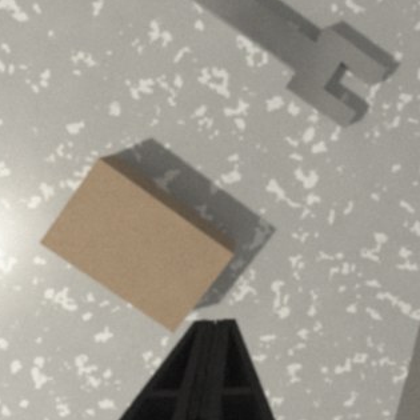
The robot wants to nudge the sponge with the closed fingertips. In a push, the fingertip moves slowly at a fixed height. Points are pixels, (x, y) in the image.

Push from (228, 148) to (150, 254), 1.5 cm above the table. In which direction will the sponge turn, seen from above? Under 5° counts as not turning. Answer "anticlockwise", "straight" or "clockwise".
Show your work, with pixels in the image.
In the image, it goes mostly down.
The center of mass is at (143, 242).
The push's line passes right of the center of mass.
Pushing down, right of the center of mass, turns it clockwise.
Answer: clockwise
